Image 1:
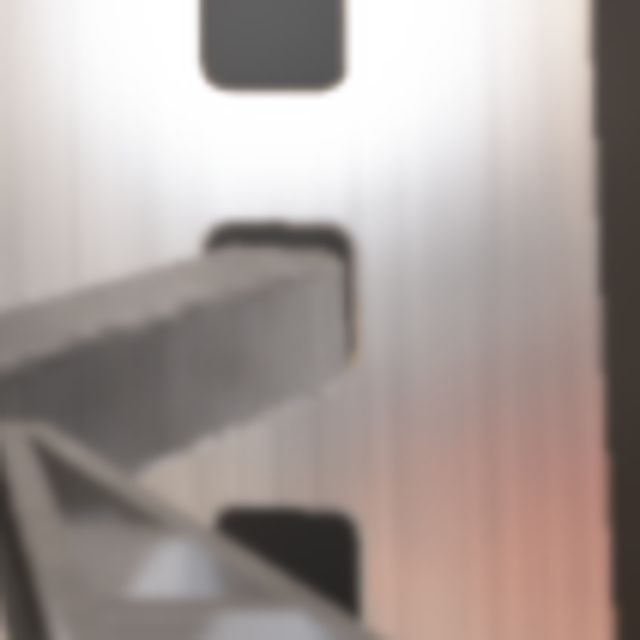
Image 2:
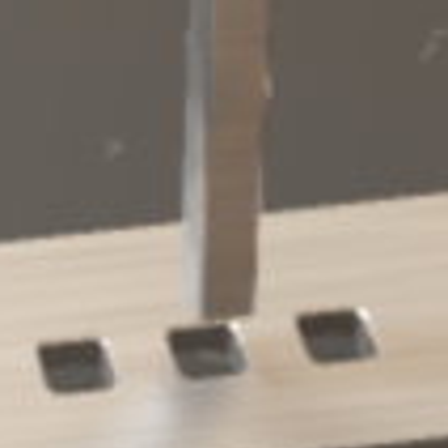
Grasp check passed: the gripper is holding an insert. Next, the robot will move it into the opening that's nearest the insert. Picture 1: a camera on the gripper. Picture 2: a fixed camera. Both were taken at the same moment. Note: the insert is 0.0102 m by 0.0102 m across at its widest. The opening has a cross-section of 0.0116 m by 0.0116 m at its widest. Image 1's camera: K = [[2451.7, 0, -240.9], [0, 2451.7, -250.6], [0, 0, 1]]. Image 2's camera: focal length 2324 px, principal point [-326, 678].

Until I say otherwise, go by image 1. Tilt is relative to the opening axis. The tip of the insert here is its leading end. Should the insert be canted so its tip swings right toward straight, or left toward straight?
Left
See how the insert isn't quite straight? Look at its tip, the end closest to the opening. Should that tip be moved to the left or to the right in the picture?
Left
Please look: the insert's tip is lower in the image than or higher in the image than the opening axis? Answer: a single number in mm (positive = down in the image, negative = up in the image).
0
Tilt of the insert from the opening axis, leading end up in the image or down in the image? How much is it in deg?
up, 1.3 deg
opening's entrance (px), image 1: [279, 298]
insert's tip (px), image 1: [281, 316]
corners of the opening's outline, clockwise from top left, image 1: [204, 224], [351, 226], [356, 374], [207, 370]
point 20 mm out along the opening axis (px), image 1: [279, 333]
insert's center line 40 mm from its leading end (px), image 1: [41, 402]
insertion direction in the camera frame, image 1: [0.21, 0.10, 0.97]
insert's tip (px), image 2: [217, 306]
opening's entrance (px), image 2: [207, 349]
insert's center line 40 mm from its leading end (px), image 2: [228, 64]
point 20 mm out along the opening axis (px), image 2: [229, 260]
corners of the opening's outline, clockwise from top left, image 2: [164, 328], [231, 320], [251, 370], [183, 378]
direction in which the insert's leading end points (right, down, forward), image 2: [0.09, 0.84, 0.54]
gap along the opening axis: 10 mm
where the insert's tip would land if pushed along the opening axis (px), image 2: [207, 349]
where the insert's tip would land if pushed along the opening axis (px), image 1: [280, 300]
